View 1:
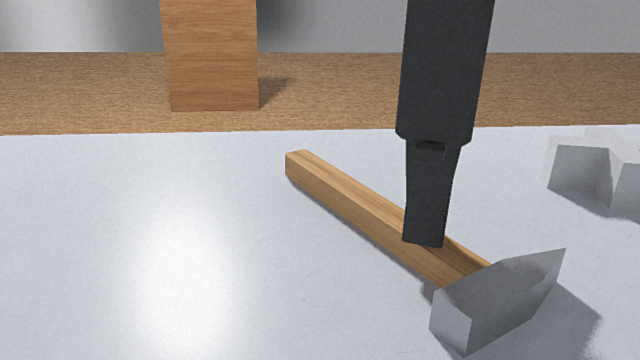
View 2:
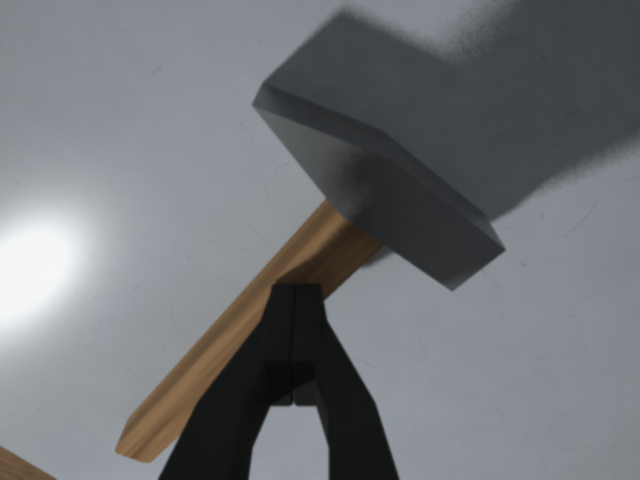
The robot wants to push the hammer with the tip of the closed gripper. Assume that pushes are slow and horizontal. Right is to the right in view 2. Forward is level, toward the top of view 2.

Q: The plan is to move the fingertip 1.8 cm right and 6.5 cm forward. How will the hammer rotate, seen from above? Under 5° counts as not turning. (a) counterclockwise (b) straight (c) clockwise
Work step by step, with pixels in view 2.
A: The push goes from (298, 305) to (365, 112).
In view 2, it goes mostly up.
The center of mass is at (367, 221). Projected to the push's height, it's at (369, 233).
The push's line passes left of the center of mass.
Pushing up, left of the center of mass, turns it clockwise.
Answer: c
